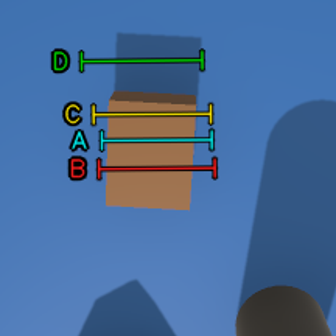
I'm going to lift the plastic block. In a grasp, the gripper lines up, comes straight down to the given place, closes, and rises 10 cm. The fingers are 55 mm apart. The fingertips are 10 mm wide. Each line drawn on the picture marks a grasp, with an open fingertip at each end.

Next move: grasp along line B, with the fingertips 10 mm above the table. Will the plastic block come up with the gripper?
Yes
